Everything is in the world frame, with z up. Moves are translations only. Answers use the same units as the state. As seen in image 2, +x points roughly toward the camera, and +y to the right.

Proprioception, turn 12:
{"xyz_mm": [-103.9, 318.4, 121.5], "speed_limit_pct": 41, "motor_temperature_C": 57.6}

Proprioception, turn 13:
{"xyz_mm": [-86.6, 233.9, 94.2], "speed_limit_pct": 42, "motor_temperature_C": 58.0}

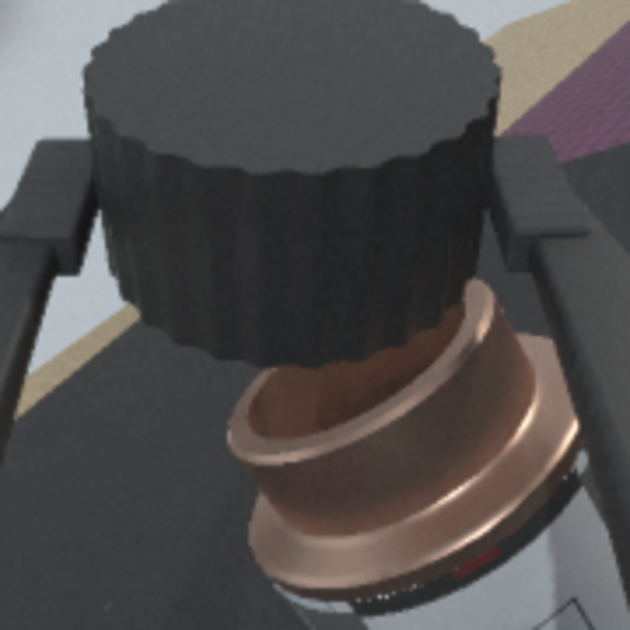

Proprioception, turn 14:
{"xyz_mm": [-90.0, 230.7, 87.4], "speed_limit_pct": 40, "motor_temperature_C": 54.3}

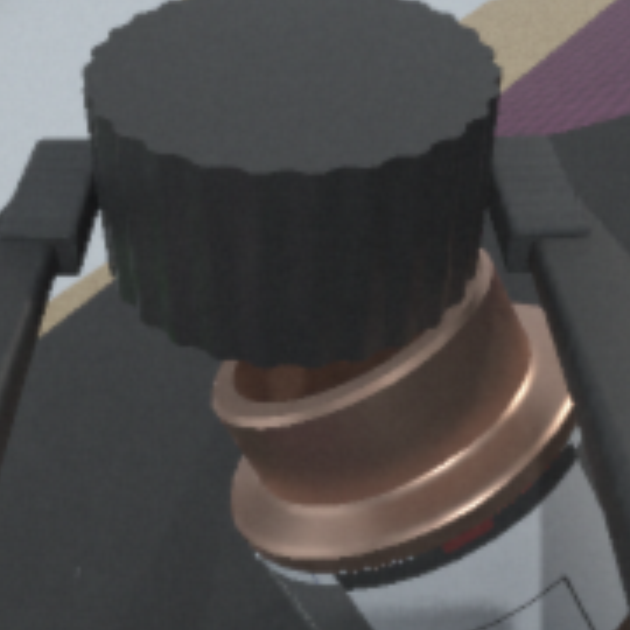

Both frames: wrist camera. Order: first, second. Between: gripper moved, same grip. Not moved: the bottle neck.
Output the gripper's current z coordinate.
87.4
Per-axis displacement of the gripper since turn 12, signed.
[13.9, -87.7, -34.1]
